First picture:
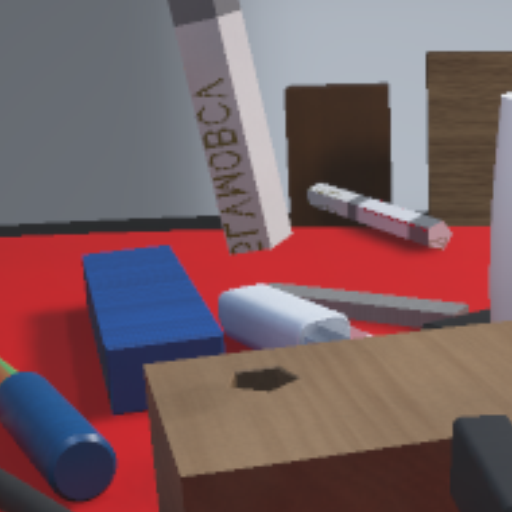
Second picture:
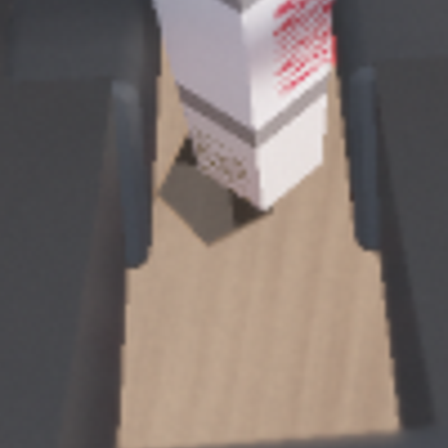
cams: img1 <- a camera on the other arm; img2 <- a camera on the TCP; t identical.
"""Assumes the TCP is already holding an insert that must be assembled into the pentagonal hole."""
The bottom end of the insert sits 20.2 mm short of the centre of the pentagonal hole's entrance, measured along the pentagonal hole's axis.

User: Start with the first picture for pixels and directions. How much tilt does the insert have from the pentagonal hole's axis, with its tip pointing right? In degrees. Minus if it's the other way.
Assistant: +10
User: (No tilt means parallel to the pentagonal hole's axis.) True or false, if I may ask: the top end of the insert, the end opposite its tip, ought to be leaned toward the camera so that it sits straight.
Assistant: False
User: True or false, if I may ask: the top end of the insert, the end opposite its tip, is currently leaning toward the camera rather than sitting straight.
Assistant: True
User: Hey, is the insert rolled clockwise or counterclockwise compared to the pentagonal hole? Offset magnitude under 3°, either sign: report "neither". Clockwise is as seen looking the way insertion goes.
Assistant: Counterclockwise
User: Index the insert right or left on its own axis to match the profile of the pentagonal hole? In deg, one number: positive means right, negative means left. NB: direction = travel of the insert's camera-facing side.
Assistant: -11
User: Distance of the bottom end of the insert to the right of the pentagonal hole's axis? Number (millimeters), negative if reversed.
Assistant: 0
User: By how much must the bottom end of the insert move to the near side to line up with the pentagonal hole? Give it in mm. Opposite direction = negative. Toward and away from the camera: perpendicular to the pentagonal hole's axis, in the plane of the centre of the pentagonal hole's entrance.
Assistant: +1
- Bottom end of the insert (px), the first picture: [256, 242]
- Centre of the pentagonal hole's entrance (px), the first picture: [261, 378]
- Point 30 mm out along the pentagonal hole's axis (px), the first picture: [249, 174]
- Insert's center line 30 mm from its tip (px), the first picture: [207, 34]
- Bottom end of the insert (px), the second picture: [260, 147]
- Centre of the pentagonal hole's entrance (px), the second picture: [216, 184]
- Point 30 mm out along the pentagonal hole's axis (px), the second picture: [272, 134]
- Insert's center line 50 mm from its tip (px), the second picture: [247, 18]
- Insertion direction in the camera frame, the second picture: [-0.26, 0.28, 0.92]
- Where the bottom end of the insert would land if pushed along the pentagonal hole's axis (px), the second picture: [223, 179]
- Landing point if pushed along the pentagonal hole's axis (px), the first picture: [264, 376]
